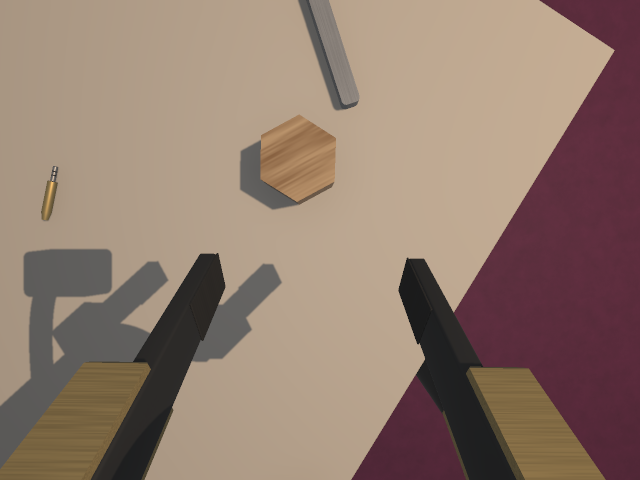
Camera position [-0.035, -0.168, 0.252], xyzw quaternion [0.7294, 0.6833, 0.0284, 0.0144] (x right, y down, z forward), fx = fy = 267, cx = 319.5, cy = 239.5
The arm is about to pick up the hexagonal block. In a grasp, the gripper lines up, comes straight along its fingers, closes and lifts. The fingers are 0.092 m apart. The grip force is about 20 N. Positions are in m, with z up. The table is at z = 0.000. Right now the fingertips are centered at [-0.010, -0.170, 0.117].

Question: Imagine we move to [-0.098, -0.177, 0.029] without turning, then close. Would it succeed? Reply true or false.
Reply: true

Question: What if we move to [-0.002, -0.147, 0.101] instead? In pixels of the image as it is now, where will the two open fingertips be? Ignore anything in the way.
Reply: [273, 277] and [433, 280]

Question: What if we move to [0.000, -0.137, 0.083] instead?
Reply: [293, 273] and [436, 277]

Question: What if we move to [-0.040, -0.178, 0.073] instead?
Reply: [228, 216] and [366, 219]

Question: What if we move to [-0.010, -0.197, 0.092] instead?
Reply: [191, 266] and [343, 269]
